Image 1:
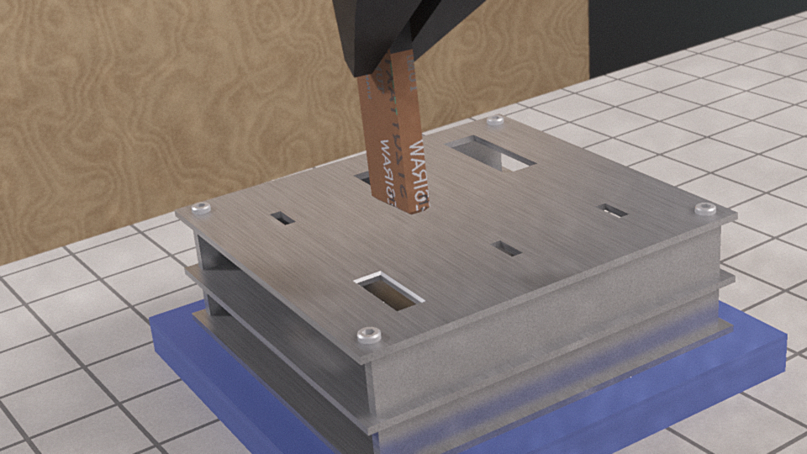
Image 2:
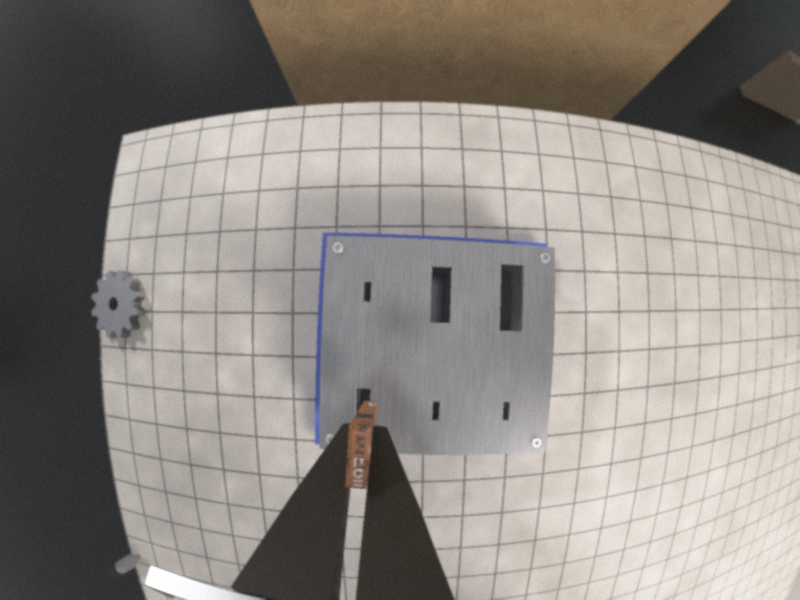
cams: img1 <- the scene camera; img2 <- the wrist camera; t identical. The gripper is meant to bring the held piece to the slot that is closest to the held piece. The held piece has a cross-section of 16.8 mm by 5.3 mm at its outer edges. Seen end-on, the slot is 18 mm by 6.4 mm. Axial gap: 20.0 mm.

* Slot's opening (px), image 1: [388, 290]
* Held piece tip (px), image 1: [400, 205]
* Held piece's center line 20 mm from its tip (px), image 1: [390, 117]
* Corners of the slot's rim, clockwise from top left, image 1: [356, 280], [380, 272], [422, 300], [397, 309]
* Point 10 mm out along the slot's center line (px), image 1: [384, 250]
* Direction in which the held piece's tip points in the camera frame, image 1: [0.11, 0.94, 0.33]
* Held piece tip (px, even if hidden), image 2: [369, 421]
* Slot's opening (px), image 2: [363, 408]
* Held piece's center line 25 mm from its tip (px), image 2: [365, 433]
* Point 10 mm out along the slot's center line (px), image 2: [360, 413]
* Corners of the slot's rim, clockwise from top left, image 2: [356, 388], [370, 389], [369, 427], [355, 426]
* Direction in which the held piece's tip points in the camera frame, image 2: [-0.02, 0.15, 0.99]
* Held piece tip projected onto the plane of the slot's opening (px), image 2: [373, 410]
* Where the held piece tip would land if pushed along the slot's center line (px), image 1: [407, 285]
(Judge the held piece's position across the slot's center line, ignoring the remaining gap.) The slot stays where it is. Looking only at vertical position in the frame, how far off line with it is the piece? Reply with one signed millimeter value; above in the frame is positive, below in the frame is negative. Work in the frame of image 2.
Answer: -1.0 mm
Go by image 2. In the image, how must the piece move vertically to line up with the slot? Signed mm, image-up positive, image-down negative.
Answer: +1.0 mm
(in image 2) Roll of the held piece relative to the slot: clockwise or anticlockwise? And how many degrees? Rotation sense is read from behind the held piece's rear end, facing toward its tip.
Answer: 2 degrees clockwise
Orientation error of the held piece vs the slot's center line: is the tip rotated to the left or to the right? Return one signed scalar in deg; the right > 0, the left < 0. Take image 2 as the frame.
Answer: -1
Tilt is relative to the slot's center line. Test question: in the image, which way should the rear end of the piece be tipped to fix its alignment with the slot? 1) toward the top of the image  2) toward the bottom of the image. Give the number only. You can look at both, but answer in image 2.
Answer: 2
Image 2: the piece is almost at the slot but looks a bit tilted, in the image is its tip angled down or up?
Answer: its tip is angled down.
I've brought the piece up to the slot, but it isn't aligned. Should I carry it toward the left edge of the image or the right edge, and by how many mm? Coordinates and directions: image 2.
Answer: The left edge, 4.5 mm
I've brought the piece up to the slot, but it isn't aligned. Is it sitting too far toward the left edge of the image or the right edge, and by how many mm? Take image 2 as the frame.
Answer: The right edge, 4.5 mm
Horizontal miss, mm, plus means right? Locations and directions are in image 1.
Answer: 4.4 mm
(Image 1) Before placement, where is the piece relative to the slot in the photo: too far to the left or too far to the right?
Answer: It's too far to the right.
